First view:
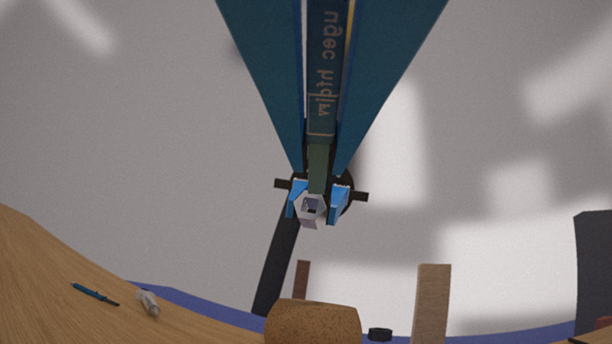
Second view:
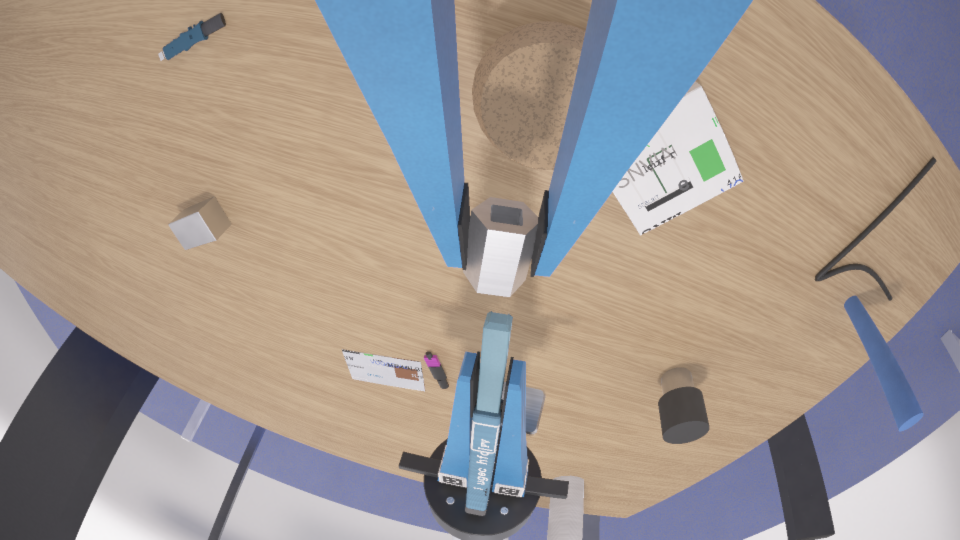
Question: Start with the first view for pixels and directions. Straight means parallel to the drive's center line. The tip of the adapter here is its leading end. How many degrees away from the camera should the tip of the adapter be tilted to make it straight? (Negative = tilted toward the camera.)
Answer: 9°

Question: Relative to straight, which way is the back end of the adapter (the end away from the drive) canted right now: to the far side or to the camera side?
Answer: Far side

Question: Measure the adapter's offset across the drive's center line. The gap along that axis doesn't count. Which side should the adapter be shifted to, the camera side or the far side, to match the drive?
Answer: The far side, 3.8 mm.

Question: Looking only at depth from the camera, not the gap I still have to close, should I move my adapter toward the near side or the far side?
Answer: Toward the far side.

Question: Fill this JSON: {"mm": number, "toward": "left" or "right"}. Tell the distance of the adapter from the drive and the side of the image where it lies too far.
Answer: {"mm": 3.5, "toward": "left"}

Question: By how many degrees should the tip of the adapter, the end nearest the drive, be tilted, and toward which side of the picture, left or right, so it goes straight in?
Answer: 6° to the right
